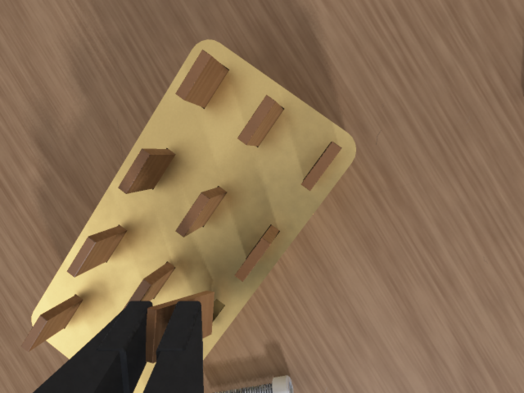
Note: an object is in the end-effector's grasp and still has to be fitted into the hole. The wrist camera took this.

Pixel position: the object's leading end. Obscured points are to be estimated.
[209, 312]
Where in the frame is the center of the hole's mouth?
[209, 317]
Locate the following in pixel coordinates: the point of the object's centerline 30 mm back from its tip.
[161, 331]
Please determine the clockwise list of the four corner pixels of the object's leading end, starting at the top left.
[206, 290], [214, 291], [211, 334], [204, 332]
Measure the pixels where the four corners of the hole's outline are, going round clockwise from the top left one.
[216, 298], [225, 305], [202, 336], [193, 330]
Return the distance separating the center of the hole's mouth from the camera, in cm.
16.7 cm
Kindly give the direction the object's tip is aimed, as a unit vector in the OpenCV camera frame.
[0.42, 0.06, 0.91]
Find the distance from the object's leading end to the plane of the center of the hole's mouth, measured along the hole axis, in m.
0.003 m
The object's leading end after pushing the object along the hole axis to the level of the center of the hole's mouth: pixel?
[211, 308]
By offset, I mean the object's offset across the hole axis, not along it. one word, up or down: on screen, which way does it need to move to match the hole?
down
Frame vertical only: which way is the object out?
Toward the top
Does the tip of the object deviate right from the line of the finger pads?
Yes
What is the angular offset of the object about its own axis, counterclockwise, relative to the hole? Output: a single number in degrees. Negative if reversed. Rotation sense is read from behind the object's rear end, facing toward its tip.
35
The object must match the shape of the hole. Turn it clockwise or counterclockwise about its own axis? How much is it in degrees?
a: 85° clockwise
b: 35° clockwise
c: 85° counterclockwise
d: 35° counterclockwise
b
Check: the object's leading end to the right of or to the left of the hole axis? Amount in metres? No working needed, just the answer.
Right, 0.001 m
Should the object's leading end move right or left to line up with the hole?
Left
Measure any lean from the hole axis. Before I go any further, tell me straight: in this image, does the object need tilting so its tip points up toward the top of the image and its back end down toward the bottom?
Yes
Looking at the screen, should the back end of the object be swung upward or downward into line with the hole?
downward
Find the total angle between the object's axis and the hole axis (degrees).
18°
